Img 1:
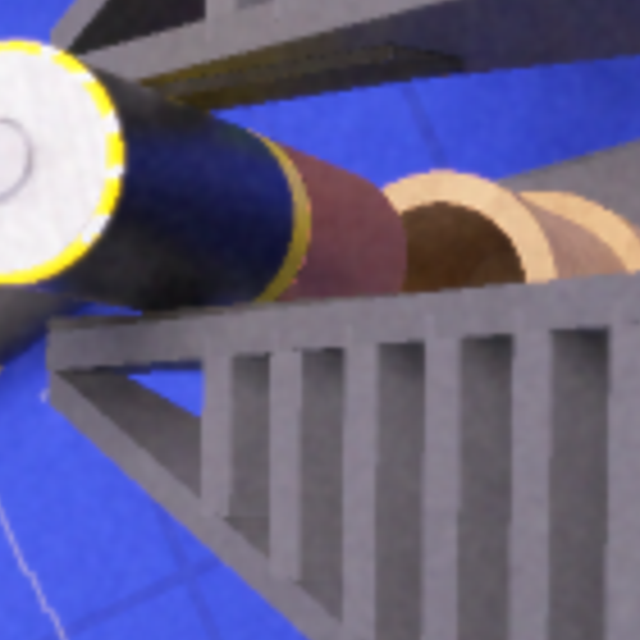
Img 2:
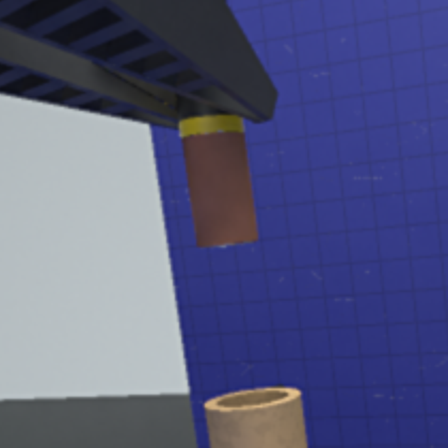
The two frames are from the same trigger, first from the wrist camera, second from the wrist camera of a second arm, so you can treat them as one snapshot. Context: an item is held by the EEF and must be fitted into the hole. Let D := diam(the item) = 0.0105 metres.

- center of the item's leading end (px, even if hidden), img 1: (324, 257)
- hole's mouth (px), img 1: (437, 294)
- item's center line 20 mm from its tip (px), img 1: (204, 221)
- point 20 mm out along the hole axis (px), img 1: (348, 268)
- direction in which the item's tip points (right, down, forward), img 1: [0.35, -0.04, 0.94]
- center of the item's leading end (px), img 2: (228, 245)
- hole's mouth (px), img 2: (252, 398)
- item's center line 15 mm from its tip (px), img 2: (215, 155)
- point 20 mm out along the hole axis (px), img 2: (237, 286)
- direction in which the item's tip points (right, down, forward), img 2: [0.10, 0.98, 0.19]
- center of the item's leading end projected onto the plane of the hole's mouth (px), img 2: (249, 399)
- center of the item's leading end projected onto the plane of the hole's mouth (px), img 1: (448, 294)
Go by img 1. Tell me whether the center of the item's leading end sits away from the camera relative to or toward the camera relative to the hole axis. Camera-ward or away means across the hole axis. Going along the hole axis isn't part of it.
toward
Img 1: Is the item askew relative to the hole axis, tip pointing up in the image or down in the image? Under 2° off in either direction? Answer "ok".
ok
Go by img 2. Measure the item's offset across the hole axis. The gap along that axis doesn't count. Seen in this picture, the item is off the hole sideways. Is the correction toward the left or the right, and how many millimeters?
Toward the right, 1 mm
